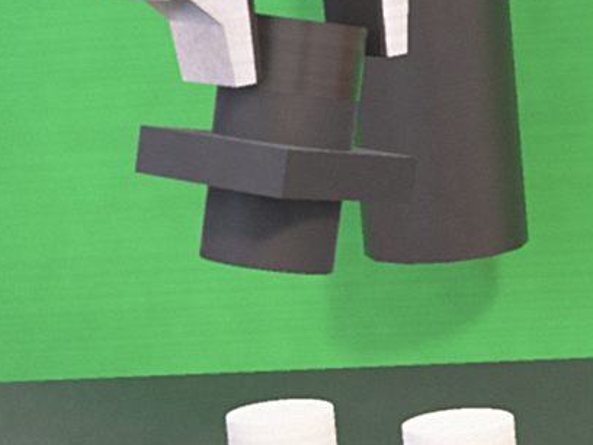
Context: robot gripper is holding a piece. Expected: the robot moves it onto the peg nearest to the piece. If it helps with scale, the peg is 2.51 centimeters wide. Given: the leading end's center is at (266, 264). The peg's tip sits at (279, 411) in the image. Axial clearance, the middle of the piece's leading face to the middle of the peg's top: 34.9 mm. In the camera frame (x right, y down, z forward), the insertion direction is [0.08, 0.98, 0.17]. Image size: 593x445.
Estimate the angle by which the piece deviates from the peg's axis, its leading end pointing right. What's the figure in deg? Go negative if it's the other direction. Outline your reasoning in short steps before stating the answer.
Leading end at (266, 264)
50 mm back along its center line: (292, 52)
If it were straight, that would be at (245, 51)
The difference has a component of 47.4 px right
At about 4.33 px/mm, that's 47.4 / 4.33 = 10.9 mm
Its top leans asin(10.9 / 50) = 13° that way, so its leading end points left
Final answer: -13
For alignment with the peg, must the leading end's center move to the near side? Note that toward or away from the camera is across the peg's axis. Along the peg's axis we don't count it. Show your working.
Leading end at (266, 264), peg at (279, 411)
Gap along the axis ≈ 34.9 mm
Pushed straight on, it lands at (280, 409)
Its miss has a component of 2.4 px to the far side
Scale that way ≈ 0.88 px/mm
Offset = 2.4 / 0.88 = 2.7 mm
Final answer: Yes
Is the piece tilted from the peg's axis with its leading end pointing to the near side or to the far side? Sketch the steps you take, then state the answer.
If it were straight, the piece would be seen about 81° from end-on
It's seen about 85° from end-on
Its top leans 85 - 81 = 4° to the far side, so its leading end points to the near side
Final answer: Near side
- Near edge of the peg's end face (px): (280, 423)
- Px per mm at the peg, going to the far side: 0.9
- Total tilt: 13°
